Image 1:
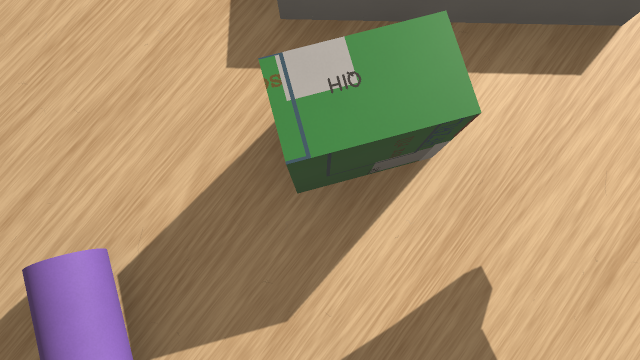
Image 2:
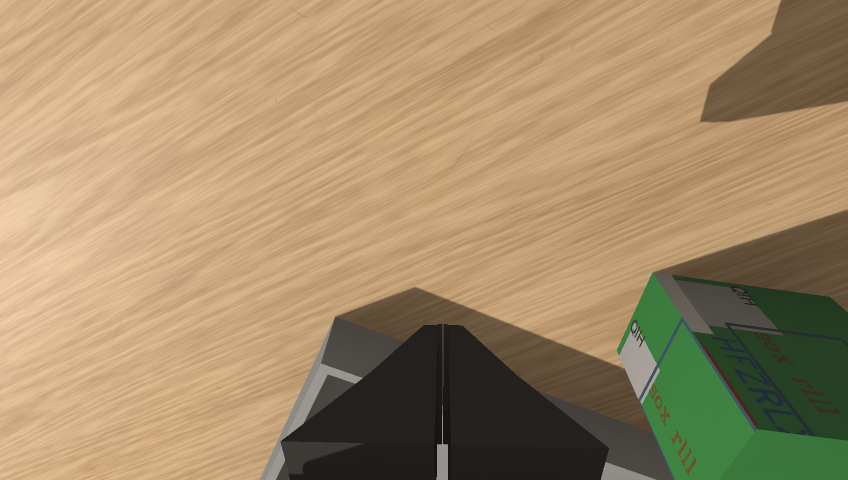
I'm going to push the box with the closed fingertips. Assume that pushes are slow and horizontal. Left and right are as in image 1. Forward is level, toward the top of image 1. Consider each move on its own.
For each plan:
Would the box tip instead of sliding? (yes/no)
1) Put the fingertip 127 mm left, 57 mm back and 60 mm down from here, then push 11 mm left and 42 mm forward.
no
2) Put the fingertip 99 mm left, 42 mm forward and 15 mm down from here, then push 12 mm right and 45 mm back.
no
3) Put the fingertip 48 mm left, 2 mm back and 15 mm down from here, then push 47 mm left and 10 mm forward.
no
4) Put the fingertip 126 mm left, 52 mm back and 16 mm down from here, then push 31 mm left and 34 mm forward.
no
